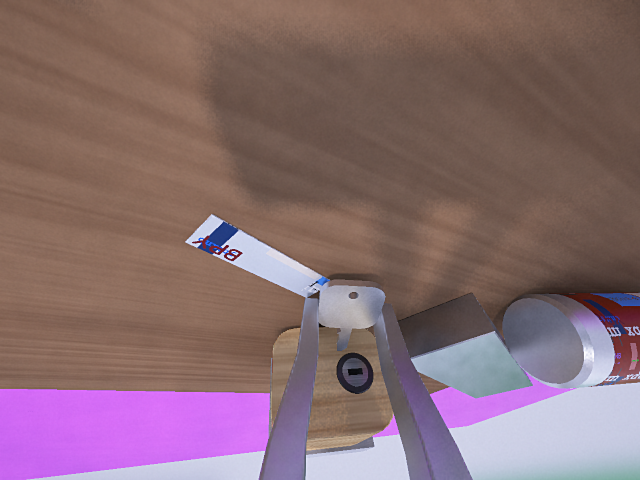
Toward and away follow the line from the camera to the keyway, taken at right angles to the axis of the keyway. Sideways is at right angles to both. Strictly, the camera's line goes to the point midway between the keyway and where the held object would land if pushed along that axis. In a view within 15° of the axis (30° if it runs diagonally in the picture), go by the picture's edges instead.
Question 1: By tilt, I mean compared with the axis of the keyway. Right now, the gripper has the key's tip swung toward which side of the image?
Right
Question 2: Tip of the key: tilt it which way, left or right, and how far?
7.3° to the left
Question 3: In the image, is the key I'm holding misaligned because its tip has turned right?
Yes
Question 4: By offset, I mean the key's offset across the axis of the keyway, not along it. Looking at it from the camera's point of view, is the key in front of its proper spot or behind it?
behind
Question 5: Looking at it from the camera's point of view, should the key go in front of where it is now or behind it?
front
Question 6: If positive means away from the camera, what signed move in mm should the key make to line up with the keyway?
-2.2 mm
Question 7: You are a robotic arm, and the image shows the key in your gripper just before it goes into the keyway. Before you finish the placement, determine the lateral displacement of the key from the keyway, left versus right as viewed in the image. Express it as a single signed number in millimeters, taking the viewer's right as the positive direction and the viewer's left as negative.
-11.5 mm
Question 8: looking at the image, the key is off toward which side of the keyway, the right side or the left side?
the left side
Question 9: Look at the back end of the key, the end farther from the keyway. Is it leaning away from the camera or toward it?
Away
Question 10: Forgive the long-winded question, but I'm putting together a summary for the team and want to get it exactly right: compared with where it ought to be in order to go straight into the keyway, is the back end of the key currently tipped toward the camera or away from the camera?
Away
